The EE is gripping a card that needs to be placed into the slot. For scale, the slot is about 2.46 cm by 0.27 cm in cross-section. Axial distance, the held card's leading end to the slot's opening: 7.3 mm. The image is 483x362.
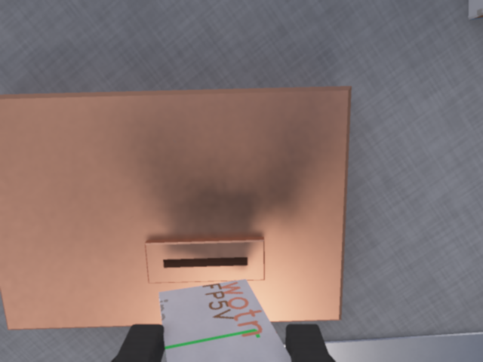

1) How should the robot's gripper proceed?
Swing the card's tail end 16.5 degrees left, pivoting on its leading end. Shift the card 0.9 mm left and 4.0 mm toward the camera. Then push it straight in.
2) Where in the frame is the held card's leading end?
(203, 288)
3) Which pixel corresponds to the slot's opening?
(205, 262)
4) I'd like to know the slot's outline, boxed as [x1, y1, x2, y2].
[162, 256, 247, 268]
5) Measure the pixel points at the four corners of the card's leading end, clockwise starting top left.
(158, 291), (245, 278), (245, 284), (159, 298)
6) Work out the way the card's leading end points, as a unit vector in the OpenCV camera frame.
[-0.29, -0.27, 0.92]
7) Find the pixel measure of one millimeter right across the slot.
3.4
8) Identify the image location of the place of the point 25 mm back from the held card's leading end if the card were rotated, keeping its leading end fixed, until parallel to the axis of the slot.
(192, 352)
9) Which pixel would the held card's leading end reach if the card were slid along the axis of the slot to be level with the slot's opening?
(206, 275)
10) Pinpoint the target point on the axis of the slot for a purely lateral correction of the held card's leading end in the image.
(203, 274)
